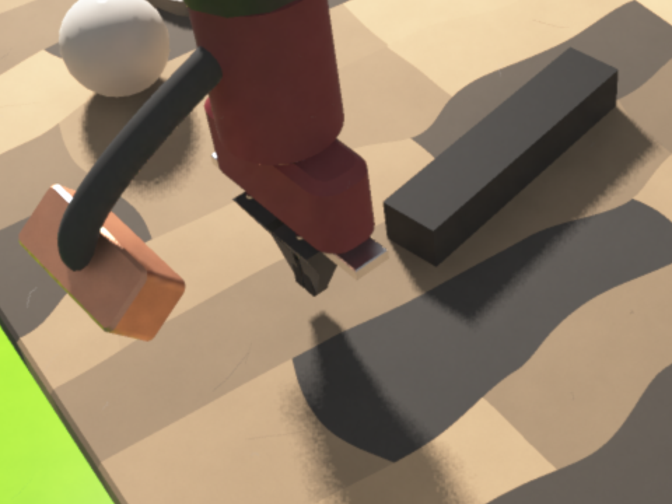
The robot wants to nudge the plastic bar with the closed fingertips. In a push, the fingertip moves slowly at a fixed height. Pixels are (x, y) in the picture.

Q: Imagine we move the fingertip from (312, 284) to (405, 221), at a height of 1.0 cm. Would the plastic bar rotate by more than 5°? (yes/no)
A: no
